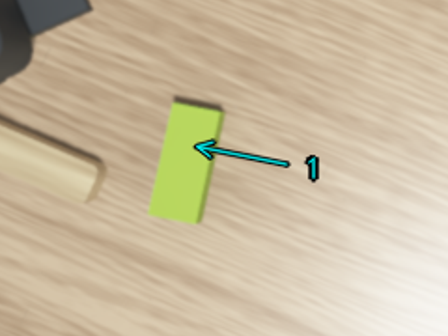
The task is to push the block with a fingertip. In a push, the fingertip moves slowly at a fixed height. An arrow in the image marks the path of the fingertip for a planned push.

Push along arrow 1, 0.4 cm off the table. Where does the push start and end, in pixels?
From [287, 164] to [197, 146]

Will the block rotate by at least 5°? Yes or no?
Yes
